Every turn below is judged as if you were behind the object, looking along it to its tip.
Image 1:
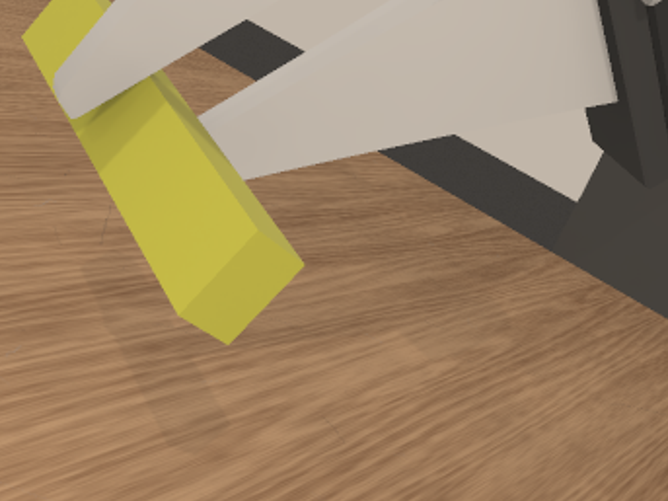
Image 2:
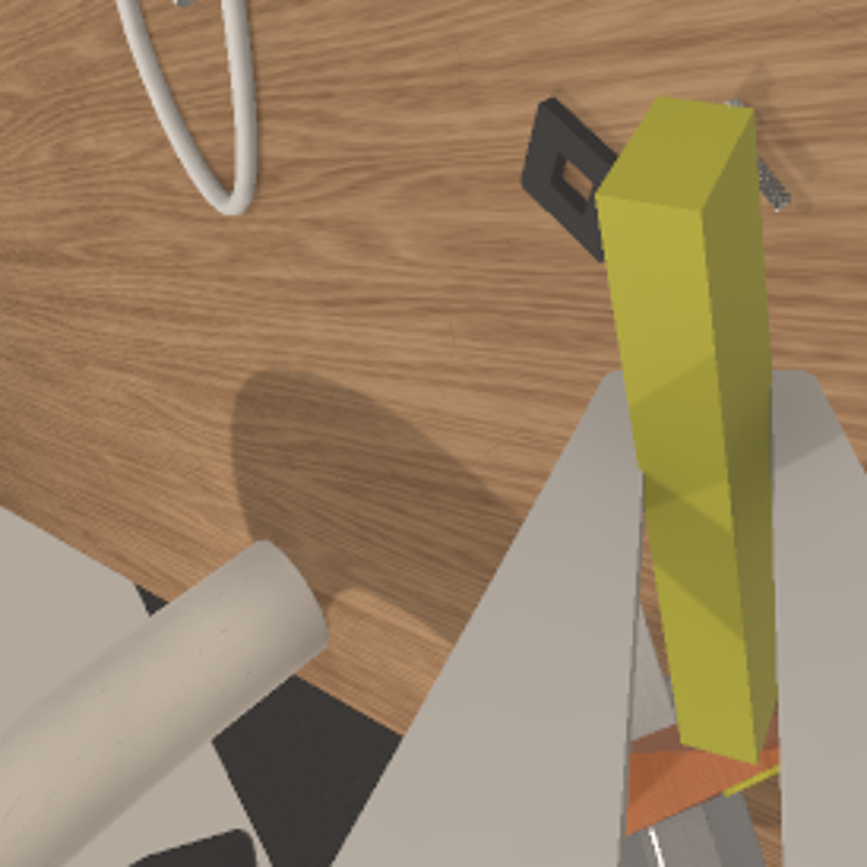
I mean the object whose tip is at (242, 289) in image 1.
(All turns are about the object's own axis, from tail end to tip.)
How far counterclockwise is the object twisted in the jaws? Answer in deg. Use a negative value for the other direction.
-18

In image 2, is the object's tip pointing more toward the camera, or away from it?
away
